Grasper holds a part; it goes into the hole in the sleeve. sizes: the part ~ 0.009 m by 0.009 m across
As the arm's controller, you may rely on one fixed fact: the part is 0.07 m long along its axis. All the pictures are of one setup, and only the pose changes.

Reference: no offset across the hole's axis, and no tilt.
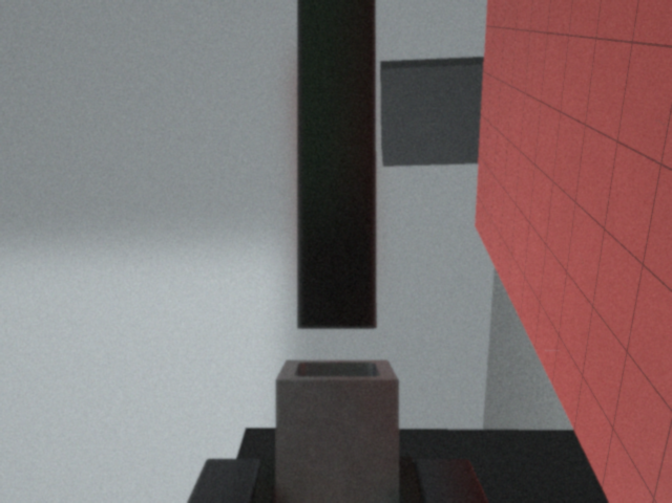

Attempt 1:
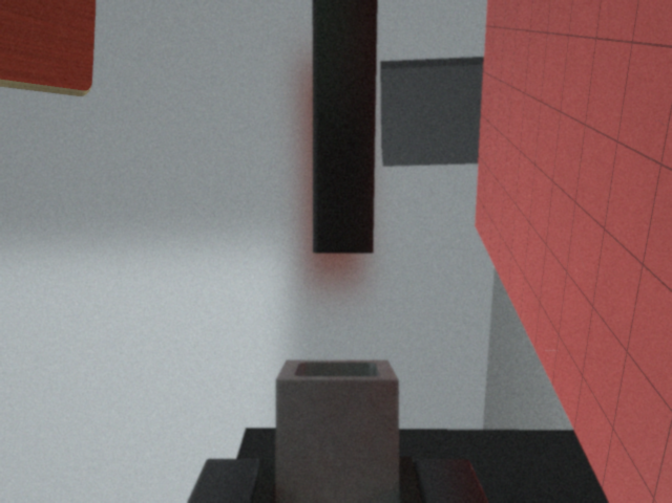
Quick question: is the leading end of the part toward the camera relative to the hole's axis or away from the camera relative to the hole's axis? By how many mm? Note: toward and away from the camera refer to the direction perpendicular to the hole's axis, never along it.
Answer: Away, 19 mm
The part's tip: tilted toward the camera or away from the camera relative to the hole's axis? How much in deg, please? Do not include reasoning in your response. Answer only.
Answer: Away, 11 degrees
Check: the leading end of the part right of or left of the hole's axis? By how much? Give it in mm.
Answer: Right, 1 mm
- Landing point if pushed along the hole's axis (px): (342, 346)
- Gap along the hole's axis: 15 mm

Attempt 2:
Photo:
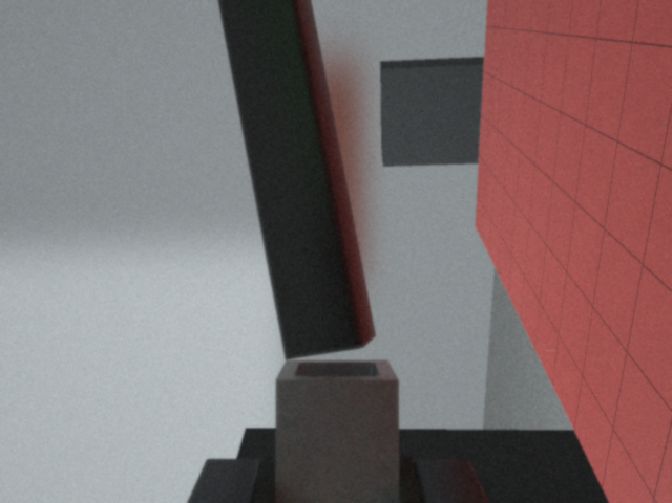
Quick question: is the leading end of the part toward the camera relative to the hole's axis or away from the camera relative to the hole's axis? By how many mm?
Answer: Toward, 3 mm
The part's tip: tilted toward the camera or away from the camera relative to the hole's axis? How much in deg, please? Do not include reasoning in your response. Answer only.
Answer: Toward, 1 degree
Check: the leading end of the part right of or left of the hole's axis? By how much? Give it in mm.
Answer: Left, 1 mm
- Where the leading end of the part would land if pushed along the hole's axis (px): (332, 373)
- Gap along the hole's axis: 3 mm

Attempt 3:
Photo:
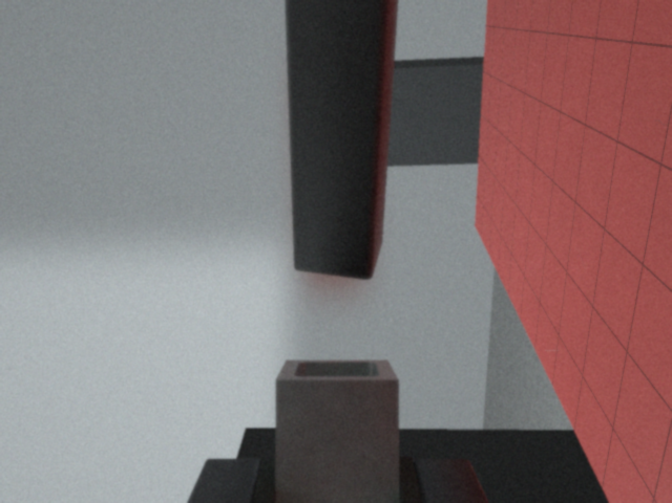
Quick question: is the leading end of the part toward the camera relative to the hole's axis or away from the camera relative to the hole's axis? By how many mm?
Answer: Toward, 1 mm
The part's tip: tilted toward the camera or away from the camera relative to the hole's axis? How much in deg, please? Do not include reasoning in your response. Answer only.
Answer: Away, 34 degrees
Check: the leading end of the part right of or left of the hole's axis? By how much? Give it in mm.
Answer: 0 mm
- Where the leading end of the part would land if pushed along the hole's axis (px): (340, 371)
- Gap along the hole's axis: 14 mm

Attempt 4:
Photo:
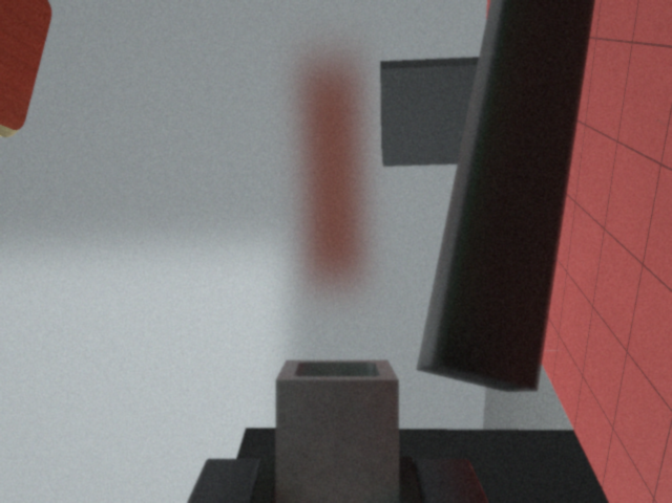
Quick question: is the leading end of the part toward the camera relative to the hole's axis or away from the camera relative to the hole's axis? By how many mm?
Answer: Toward, 16 mm
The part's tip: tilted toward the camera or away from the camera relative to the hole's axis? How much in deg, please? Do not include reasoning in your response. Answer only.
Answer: Toward, 14 degrees
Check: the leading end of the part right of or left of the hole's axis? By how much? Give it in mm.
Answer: Right, 14 mm
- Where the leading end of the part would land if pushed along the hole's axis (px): (472, 402)
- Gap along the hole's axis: 2 mm

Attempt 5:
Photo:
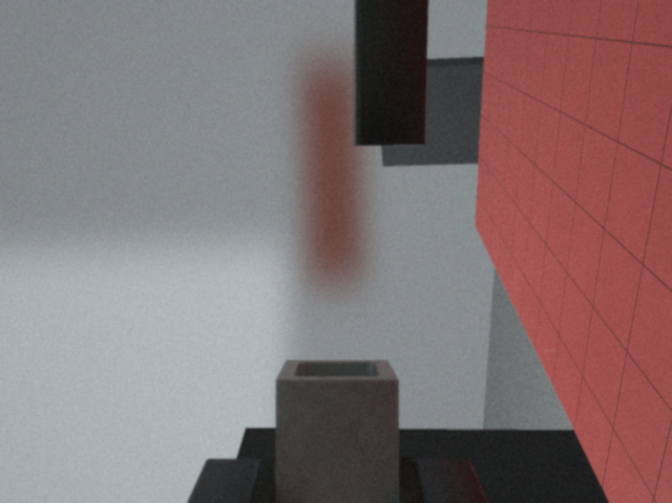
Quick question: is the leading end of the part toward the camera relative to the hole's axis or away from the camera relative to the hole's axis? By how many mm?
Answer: Away, 9 mm
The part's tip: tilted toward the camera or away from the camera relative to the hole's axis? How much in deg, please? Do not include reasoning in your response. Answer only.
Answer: Away, 11 degrees
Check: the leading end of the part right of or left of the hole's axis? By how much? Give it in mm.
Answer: Right, 6 mm
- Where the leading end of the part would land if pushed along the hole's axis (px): (388, 357)
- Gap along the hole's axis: 28 mm

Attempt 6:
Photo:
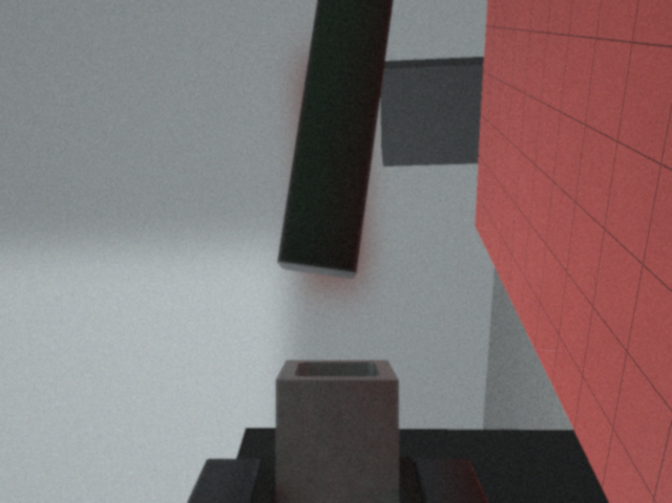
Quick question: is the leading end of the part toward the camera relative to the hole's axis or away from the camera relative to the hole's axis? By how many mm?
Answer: Toward, 1 mm
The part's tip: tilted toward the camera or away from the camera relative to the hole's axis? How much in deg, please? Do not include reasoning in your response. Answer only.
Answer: Toward, 6 degrees
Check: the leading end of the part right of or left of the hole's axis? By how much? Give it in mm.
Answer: Left, 2 mm
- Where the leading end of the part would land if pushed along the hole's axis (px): (317, 370)
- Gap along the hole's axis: 12 mm

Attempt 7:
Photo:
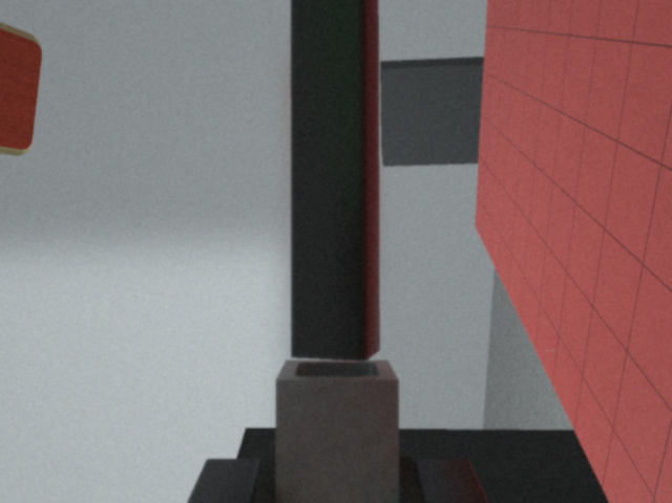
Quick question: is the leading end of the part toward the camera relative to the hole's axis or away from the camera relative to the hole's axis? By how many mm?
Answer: 0 mm
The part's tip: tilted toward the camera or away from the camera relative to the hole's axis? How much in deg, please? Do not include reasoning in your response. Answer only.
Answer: 0 degrees
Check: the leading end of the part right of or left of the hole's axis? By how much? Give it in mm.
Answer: 0 mm
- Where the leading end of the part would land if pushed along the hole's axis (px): (337, 368)
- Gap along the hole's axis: 2 mm
